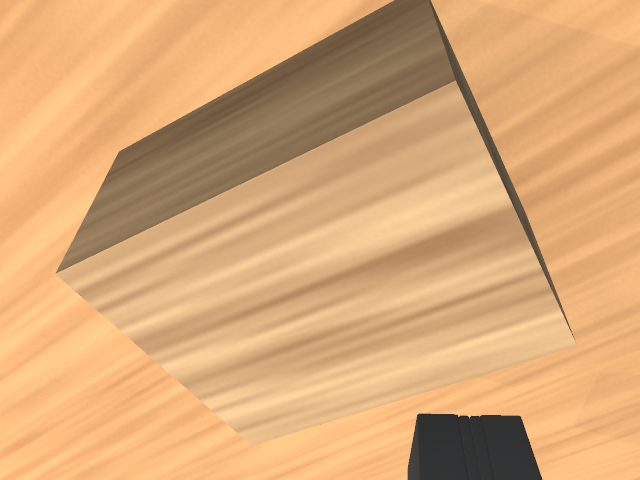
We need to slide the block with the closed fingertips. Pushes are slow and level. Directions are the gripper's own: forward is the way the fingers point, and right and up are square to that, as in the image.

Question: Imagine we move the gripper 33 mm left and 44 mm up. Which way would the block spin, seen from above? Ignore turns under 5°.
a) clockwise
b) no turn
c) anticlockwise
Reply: a
